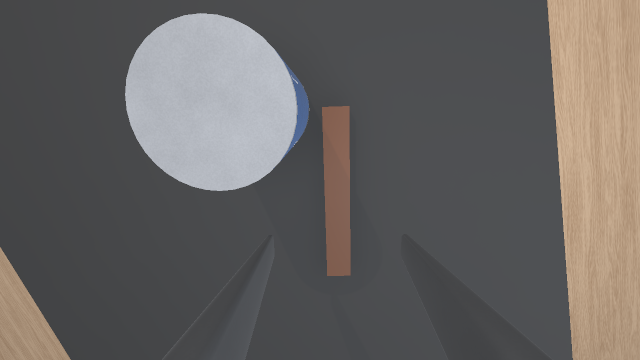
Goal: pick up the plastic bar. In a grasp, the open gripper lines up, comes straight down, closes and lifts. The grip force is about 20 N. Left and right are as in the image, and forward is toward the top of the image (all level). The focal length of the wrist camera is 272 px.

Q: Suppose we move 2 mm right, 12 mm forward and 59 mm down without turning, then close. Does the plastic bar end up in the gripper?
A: No

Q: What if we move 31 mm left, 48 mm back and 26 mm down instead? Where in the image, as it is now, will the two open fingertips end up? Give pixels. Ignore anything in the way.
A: (242, 285) and (346, 285)

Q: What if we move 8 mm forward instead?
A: (273, 234) and (401, 233)

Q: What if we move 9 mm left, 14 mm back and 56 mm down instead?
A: (275, 228) and (370, 228)

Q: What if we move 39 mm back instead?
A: (276, 299) and (396, 298)

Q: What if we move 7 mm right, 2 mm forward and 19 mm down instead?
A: (288, 229) and (403, 228)

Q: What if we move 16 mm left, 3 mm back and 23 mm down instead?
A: (258, 234) and (369, 233)

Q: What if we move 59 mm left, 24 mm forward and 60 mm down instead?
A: (215, 184) and (311, 183)

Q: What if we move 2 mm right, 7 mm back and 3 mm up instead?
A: (277, 257) and (405, 256)
